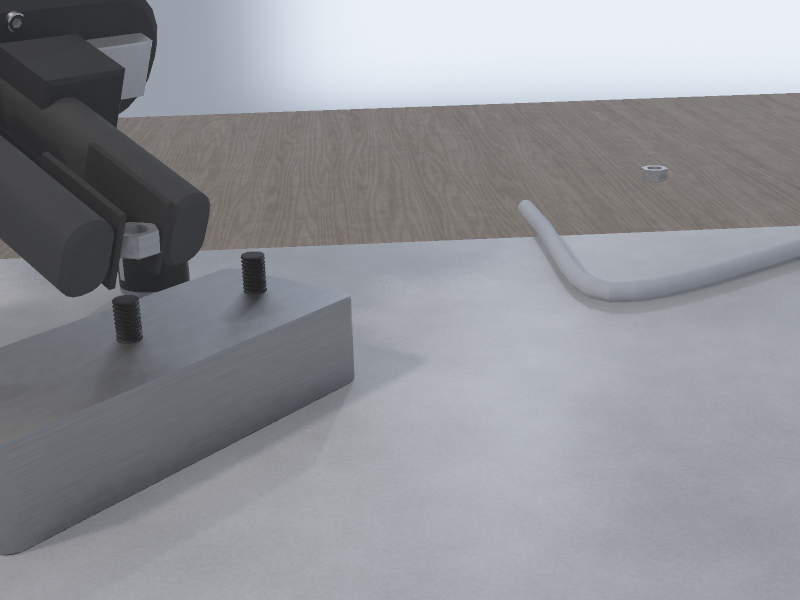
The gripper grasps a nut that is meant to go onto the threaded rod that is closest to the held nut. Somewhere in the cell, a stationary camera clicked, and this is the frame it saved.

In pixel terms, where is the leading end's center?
[135, 251]

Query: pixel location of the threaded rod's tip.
[125, 298]

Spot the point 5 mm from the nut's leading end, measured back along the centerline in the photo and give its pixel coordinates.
[133, 229]

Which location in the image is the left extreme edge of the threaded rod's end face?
[111, 300]

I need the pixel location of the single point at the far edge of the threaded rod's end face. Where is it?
[124, 294]

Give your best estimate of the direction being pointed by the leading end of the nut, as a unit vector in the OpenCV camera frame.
[-0.01, 0.93, 0.37]

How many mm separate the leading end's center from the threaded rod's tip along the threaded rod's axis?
10.7 mm

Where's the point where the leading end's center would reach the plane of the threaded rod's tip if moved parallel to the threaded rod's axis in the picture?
[140, 299]

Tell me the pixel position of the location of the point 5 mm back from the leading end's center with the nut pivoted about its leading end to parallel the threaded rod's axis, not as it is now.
[133, 229]

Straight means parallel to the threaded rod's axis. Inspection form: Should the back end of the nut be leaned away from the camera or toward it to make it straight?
The back end should be leaned 3° away from the camera.

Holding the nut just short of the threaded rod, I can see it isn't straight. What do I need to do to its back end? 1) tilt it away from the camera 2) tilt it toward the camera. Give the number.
1
